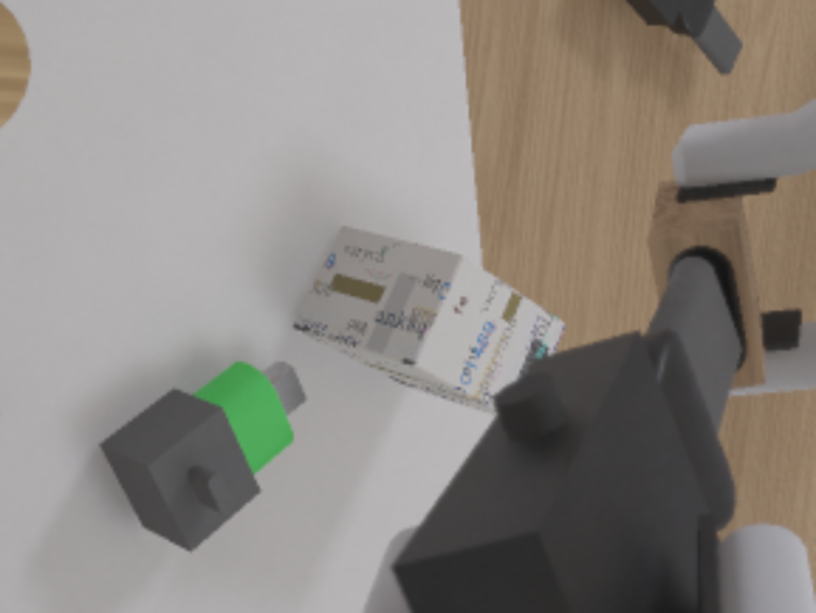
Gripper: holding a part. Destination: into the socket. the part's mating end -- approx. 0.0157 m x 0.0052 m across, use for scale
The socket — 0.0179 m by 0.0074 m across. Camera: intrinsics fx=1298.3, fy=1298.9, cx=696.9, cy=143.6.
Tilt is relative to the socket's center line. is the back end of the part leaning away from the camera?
yes
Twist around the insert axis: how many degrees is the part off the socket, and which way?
10°, counterclockwise
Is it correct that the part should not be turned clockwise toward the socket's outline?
No
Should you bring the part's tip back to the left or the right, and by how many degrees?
The left, 7°
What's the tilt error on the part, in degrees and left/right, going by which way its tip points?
7° right
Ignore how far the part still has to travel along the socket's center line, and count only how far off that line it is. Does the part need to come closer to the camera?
No.
